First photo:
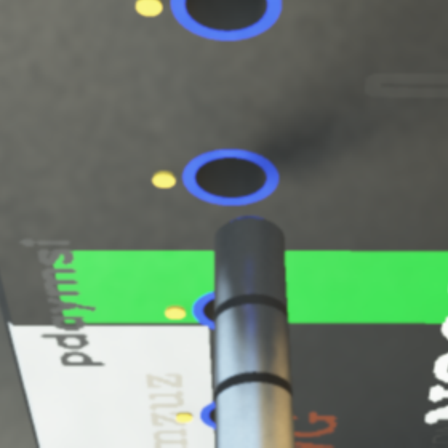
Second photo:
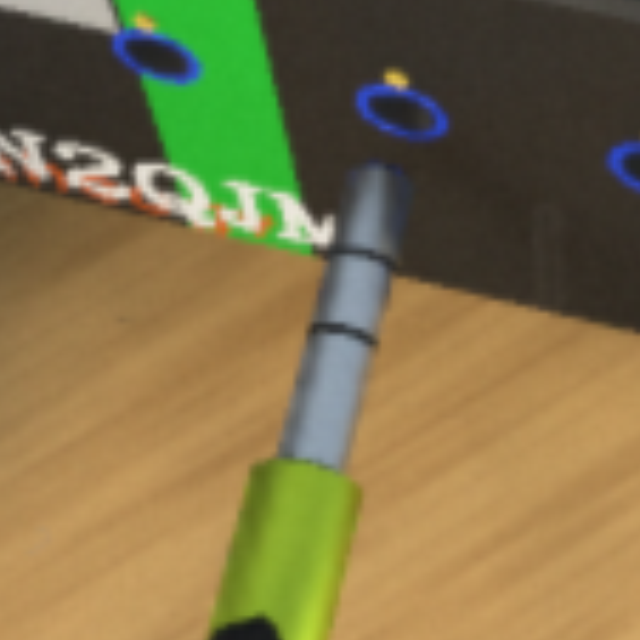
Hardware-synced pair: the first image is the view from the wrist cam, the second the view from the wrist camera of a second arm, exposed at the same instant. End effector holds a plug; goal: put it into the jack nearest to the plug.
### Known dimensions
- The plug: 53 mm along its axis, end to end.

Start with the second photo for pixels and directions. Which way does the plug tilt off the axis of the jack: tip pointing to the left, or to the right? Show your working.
Tip at [383, 173]
30 mm back along its center line: [307, 481]
If it were straight, that would be at [278, 471]
The difference has a component of 30.1 px to the right
At about 11.76 px/mm, that's 30.1 / 11.76 = 2.6 mm
Its back end leans asin(2.6 / 30) = 5° that way, so its tip points to the left
Answer: Left
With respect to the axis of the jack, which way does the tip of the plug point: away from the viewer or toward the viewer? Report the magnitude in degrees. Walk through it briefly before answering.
If it were straight, the plug would be seen about 63° from end-on
It's seen about 64° from end-on
Its back end leans 64 - 63 = 1° away from the viewer, so its tip points toward the viewer
Answer: Toward, 1°
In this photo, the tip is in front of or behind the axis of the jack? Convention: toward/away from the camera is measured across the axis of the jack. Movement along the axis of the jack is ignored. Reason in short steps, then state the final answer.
The second photo: tip at [383, 173], jack at [401, 112]
The first photo: tip at [248, 231], jack at [230, 177]
Let g be the gap along the axis, d the offset away from the second photo's camera, and s the offset to the right in the second photo
s ≈ 0.3 mm
In the second photo it looks 5.9 mm out along the axis: 0.88 g + 0.48 d = 5.9
In the first photo it looks 1.7 mm across the axis (right is positive): 0.98 d + 0.21 s = 1.7
Solving: g = 5.8 mm, d = 1.7 mm
Answer: Behind
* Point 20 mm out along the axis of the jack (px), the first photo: [225, 375]
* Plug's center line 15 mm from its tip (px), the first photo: [253, 376]
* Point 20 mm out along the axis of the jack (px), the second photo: [335, 301]
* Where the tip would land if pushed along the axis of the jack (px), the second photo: [402, 121]
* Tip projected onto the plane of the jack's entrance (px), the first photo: [249, 178]
